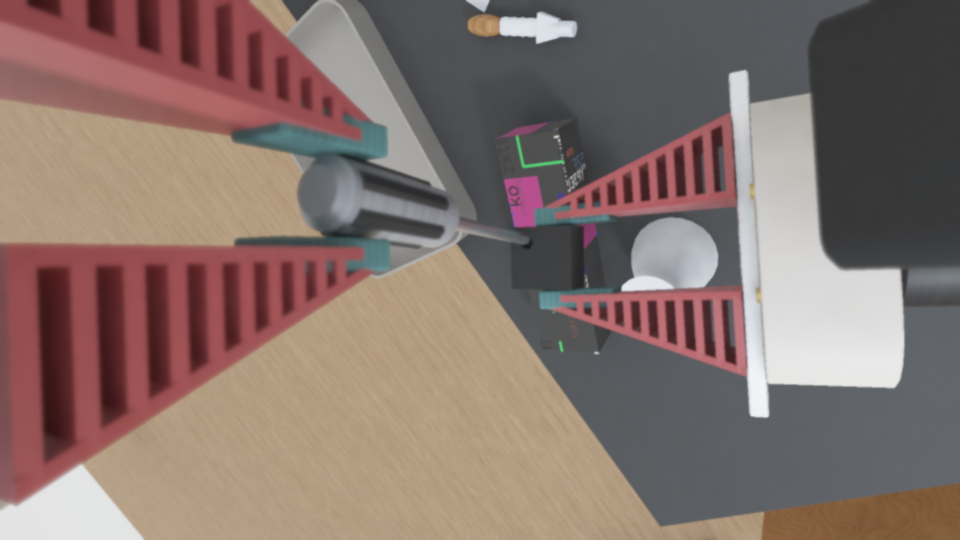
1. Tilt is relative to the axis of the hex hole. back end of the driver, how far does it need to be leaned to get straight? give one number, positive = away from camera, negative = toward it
+2°

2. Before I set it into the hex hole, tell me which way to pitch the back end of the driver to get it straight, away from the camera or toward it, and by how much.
Away from the camera by 2°

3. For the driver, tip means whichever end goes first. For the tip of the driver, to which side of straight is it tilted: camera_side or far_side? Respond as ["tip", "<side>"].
["tip", "far_side"]

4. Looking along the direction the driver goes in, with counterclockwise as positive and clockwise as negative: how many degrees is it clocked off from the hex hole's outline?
13°

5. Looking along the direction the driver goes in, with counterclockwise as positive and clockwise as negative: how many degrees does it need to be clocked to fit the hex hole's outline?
-13°

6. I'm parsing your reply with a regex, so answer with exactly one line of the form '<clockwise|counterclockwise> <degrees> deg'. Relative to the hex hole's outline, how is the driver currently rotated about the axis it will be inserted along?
counterclockwise 13 deg

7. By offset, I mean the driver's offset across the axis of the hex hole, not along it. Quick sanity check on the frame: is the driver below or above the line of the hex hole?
Above

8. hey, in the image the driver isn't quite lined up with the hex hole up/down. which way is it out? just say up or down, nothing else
up

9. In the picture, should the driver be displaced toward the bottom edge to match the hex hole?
Yes

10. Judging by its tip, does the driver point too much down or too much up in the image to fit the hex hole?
down
